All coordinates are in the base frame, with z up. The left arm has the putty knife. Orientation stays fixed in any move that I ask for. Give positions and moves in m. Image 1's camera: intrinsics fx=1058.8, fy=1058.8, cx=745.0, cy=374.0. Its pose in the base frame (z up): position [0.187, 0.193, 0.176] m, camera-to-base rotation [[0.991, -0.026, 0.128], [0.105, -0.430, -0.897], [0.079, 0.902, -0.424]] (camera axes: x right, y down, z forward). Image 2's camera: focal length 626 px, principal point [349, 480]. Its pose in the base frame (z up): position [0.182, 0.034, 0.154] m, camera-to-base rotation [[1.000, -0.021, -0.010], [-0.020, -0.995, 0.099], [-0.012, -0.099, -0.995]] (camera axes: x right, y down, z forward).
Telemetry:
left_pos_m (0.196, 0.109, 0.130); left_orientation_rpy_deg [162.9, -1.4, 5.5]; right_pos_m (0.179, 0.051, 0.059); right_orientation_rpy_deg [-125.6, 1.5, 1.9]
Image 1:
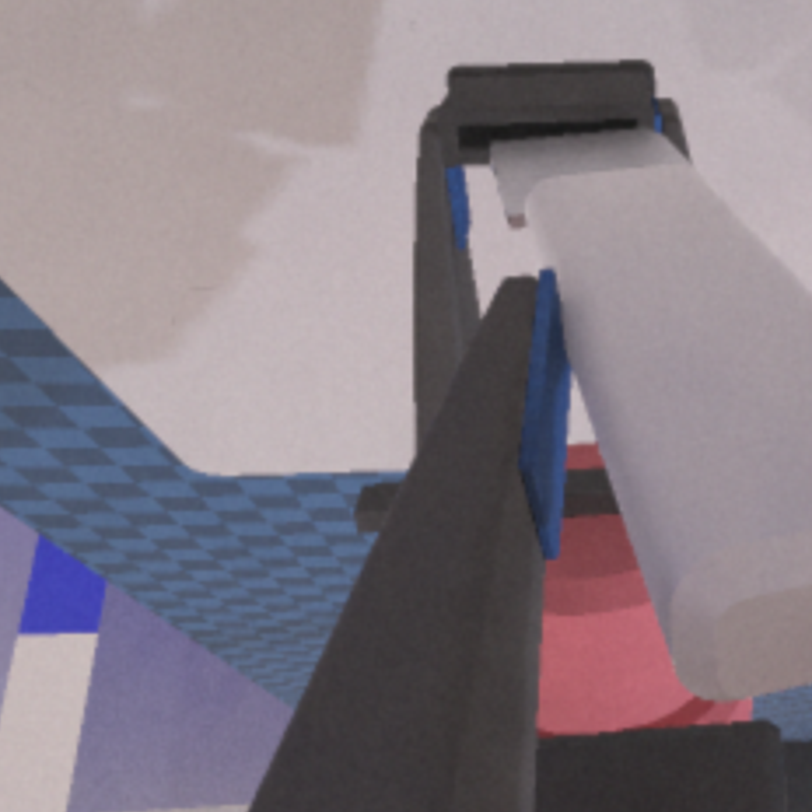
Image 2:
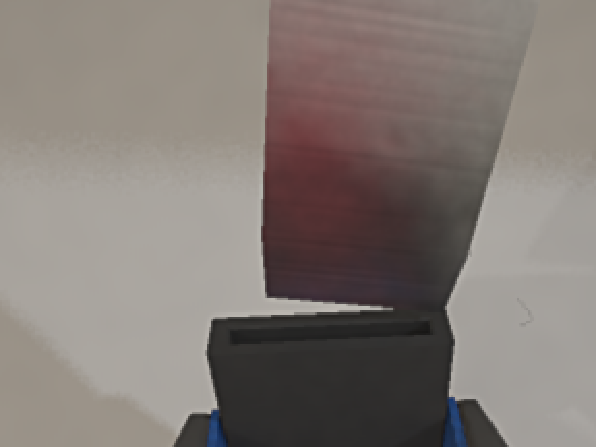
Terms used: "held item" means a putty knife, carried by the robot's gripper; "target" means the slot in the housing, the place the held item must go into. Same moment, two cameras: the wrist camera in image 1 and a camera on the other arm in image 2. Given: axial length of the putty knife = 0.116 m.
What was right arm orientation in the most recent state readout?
[-125.6, 1.5, 1.9]
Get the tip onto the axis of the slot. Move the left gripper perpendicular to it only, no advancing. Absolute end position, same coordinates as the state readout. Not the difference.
(0.192, 0.109, 0.130)
